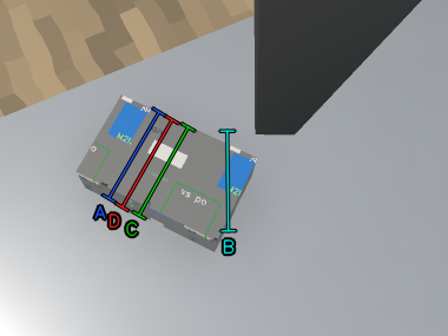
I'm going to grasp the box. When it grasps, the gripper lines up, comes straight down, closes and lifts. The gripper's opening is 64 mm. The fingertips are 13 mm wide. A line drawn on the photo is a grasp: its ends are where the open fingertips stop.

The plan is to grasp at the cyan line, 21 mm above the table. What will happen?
A finger hits the box on the way in.
